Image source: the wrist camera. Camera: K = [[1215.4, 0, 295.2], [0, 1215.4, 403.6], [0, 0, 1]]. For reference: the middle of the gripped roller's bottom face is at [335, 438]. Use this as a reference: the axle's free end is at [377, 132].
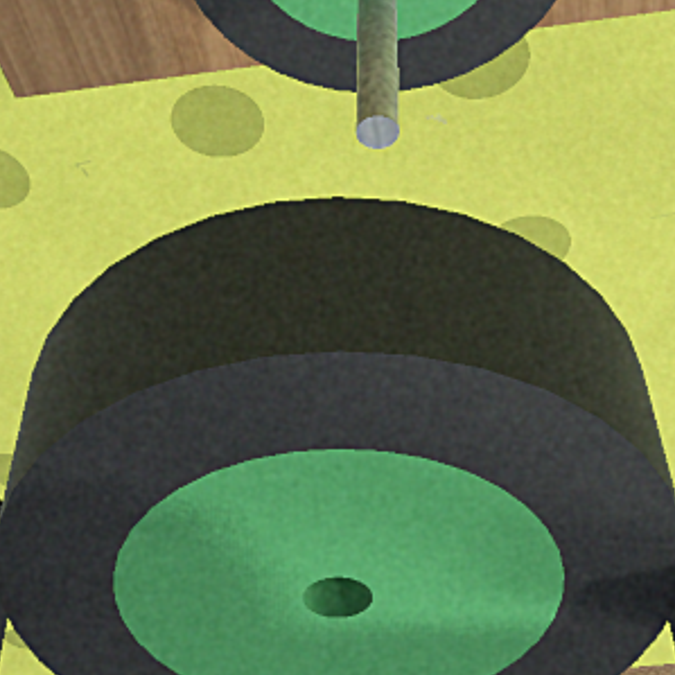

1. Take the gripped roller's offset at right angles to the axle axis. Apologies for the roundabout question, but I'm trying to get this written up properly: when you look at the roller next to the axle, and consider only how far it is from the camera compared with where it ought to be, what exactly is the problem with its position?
It's too close to the camera
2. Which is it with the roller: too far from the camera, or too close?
Too close to the camera, 2.2 mm.
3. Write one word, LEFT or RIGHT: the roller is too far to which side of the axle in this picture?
LEFT
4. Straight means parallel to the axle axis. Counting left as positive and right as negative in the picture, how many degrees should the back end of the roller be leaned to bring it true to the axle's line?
2°
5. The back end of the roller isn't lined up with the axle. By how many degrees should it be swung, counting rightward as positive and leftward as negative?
-2°
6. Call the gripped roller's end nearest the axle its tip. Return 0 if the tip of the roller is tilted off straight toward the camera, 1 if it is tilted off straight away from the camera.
1
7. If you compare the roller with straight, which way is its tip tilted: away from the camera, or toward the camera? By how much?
Away from the camera, 8 degrees
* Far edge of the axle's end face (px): [377, 148]
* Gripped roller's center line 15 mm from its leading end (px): [337, 577]
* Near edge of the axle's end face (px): [377, 116]
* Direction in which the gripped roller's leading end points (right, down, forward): [0.01, -0.72, 0.69]
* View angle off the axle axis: 42 deg
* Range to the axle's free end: 13.7 cm
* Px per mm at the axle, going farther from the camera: 6.9
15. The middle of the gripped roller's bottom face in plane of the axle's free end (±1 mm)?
No
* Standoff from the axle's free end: 4.19 cm
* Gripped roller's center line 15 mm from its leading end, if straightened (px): [331, 591]
